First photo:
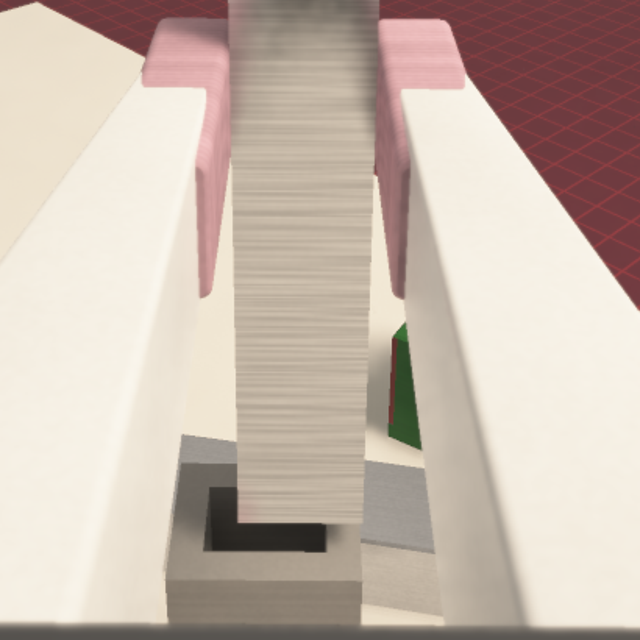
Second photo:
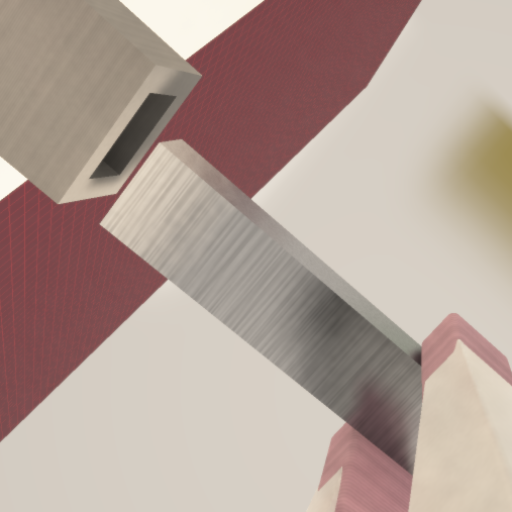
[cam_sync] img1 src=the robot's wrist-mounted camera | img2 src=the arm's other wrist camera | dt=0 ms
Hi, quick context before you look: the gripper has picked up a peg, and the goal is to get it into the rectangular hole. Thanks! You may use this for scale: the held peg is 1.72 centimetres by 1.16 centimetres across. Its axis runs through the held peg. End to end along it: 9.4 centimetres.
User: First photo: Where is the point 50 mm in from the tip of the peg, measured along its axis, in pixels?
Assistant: (302, 181)

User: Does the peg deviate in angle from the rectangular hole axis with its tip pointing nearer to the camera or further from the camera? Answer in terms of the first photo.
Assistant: nearer

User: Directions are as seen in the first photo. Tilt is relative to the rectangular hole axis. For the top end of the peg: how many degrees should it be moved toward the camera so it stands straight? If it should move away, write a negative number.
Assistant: +3°

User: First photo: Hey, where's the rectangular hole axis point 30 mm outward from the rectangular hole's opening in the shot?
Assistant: (264, 352)

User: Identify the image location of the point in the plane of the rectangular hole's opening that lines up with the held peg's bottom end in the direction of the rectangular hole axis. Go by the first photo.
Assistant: (300, 518)

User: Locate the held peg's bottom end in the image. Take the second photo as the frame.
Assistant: (141, 180)

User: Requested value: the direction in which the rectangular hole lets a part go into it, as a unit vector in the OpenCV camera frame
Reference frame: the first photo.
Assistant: [0.00, 0.91, 0.41]

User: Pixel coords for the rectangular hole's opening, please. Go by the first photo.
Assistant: (266, 518)

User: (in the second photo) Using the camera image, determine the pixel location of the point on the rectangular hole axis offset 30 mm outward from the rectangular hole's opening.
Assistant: (274, 259)

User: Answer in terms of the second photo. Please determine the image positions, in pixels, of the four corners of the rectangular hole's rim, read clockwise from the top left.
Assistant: (149, 92), (176, 96), (119, 175), (88, 179)

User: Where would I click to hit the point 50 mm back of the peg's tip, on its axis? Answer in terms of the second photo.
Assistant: (366, 367)

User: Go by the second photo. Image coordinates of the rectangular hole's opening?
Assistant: (133, 136)

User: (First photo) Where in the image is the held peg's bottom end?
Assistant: (300, 492)

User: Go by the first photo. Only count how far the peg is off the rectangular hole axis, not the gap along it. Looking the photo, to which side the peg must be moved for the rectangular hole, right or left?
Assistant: Left

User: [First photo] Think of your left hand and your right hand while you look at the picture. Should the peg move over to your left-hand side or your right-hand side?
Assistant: It should move over to the left-hand side.

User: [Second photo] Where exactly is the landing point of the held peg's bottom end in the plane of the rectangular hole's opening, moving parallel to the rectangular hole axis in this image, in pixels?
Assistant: (117, 159)

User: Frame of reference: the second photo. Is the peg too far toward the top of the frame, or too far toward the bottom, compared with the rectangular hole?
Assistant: Too far toward the bottom

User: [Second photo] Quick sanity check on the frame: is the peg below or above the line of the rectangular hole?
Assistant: Below

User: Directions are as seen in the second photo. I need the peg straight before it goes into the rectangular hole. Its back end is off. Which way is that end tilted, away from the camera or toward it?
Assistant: Away from the camera.
